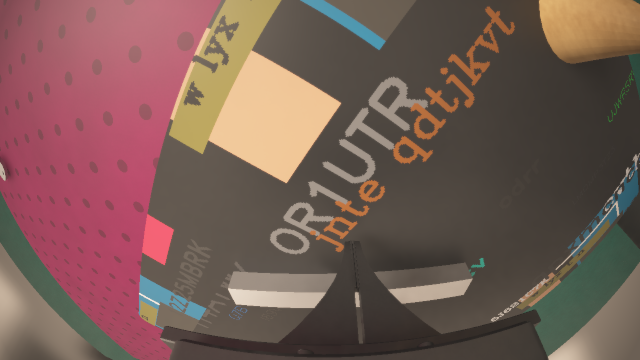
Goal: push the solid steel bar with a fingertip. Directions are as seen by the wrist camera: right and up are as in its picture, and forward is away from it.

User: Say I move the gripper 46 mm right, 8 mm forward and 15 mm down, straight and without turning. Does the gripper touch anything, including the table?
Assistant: No

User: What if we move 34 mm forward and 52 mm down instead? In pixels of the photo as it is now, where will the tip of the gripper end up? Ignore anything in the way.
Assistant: [343, 310]

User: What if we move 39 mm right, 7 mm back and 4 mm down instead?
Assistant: [437, 251]
